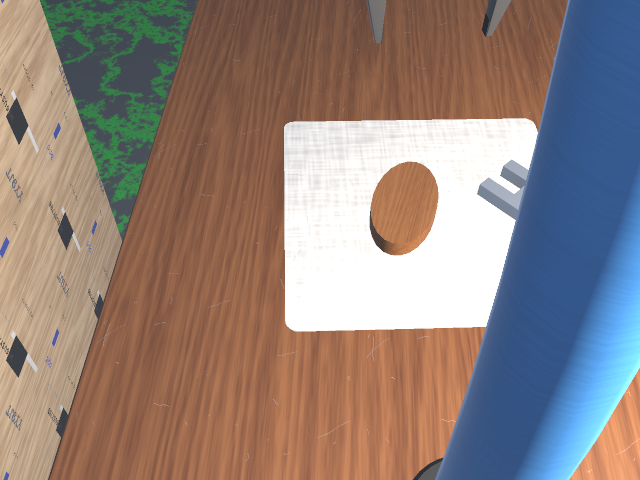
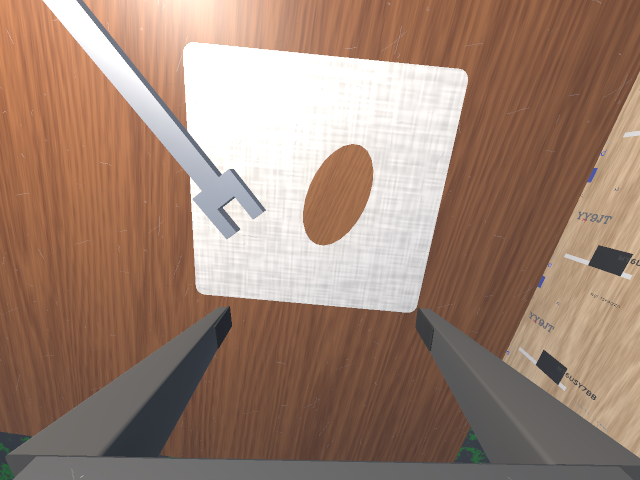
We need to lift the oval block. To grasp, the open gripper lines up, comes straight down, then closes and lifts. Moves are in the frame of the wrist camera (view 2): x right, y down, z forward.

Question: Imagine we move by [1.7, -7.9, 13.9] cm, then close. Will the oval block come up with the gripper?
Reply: Yes

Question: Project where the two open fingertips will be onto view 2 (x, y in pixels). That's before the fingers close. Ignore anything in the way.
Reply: [297, 196] and [377, 196]

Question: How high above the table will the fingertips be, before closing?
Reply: 0.7 cm
